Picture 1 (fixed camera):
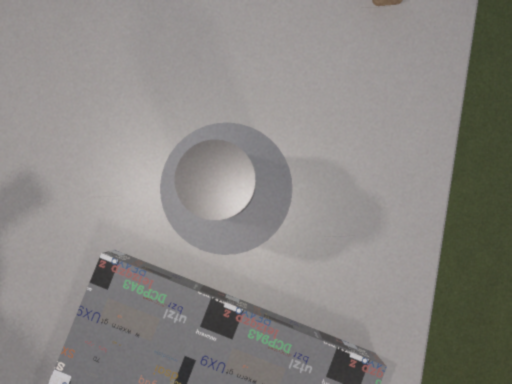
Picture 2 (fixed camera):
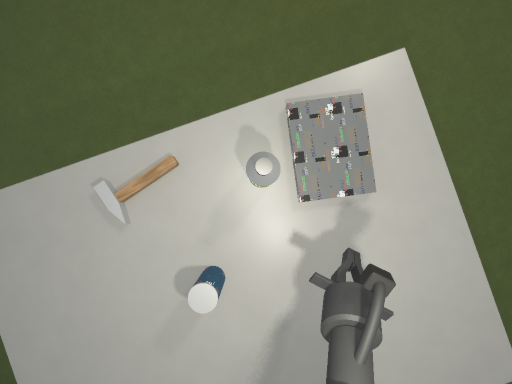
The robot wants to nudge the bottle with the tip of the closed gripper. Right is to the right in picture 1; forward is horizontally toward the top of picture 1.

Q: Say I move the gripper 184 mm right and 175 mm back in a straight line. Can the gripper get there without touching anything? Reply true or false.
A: true
